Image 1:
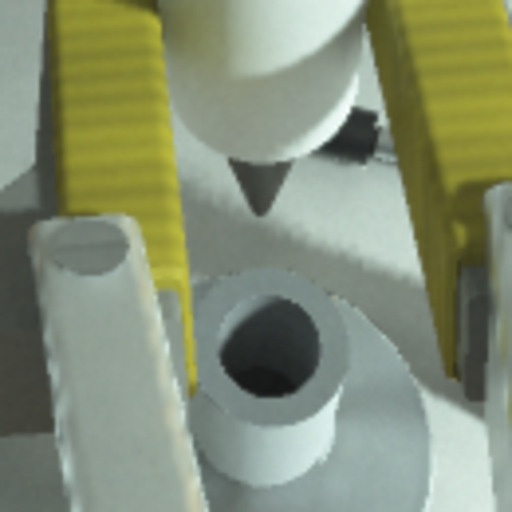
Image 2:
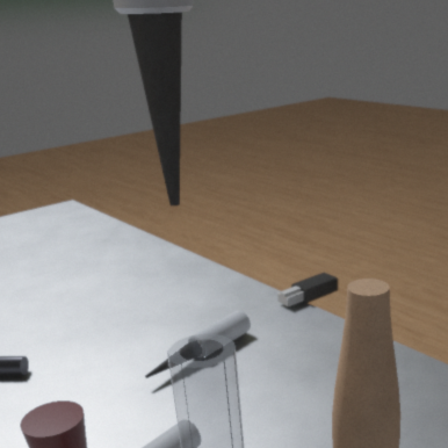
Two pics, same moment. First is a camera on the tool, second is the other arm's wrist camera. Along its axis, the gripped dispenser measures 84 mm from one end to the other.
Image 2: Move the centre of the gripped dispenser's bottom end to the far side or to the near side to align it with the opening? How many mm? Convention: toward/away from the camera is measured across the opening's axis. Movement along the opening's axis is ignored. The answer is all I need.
4.7 mm to the far side
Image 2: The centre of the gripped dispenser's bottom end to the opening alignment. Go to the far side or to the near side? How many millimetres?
4.7 mm to the far side
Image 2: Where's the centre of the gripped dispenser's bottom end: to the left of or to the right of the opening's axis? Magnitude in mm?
2.3 mm left
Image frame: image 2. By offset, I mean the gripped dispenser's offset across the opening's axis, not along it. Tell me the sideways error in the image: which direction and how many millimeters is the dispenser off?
Left, 2.3 mm
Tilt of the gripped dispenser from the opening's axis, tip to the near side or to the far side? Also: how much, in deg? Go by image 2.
0.8° to the far side
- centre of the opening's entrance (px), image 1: x=269, y=346
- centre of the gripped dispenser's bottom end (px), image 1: x=260, y=205
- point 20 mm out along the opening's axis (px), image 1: x=274, y=305
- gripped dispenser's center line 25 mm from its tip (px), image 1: x=260, y=129
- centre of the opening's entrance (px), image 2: x=201, y=349
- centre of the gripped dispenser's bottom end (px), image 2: x=174, y=204
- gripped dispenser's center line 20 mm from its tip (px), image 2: x=165, y=115
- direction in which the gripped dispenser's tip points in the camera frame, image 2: [0.03, 0.89, 0.46]
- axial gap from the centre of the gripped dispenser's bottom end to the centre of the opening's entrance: 41.3 mm
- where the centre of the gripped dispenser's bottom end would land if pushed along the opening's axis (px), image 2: x=193, y=359
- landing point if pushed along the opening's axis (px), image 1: x=251, y=303
